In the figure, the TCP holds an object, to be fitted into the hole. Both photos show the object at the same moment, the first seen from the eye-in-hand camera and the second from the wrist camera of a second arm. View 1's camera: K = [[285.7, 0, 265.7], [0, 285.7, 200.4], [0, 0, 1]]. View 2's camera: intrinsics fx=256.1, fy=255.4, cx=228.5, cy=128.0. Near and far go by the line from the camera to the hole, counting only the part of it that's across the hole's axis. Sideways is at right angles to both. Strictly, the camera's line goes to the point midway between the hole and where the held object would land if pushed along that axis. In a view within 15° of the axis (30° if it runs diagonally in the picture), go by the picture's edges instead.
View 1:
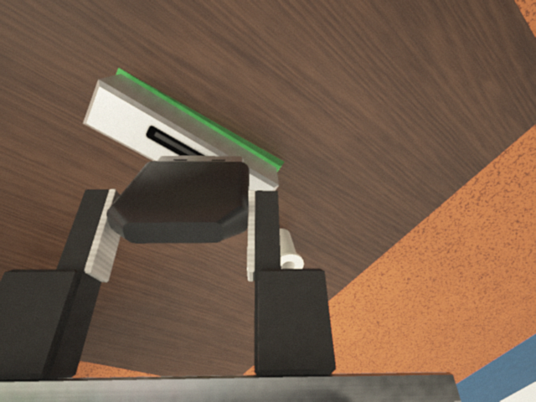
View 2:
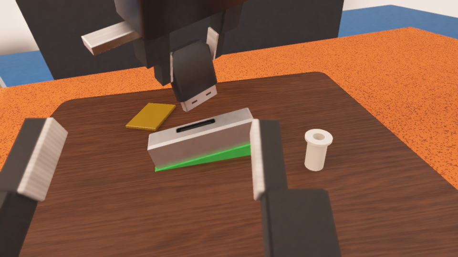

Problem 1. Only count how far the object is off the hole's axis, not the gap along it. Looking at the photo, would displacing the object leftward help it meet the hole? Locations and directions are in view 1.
Yes

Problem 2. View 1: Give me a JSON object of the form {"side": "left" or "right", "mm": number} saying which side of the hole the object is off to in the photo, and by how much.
{"side": "right", "mm": 10.0}

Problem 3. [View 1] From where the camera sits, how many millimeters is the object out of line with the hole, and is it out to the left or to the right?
10.0 mm, to the right

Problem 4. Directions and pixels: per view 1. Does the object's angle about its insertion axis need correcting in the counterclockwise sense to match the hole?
No.

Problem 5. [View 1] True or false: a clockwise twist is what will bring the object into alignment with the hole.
True

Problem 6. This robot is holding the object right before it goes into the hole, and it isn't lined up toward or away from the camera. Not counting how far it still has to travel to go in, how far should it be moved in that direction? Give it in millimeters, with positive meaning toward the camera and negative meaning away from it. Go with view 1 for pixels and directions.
-7.0 mm

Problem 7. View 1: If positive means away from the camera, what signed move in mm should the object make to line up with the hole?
+7.0 mm

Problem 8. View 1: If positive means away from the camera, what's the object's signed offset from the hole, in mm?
-7.0 mm
